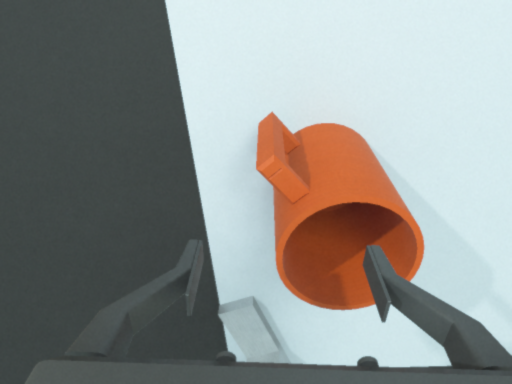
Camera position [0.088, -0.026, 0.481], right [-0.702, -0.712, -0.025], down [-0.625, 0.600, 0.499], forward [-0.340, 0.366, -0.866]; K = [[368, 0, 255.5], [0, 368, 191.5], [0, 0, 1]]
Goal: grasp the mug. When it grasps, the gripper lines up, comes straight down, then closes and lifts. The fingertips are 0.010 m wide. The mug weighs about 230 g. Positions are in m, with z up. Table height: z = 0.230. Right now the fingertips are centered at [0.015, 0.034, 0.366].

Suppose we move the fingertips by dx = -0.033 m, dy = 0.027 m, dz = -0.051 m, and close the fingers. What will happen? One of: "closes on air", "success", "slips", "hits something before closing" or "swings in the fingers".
success

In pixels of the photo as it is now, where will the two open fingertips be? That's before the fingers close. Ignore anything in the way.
[229, 252] and [340, 255]

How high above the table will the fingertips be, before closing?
0.085 m
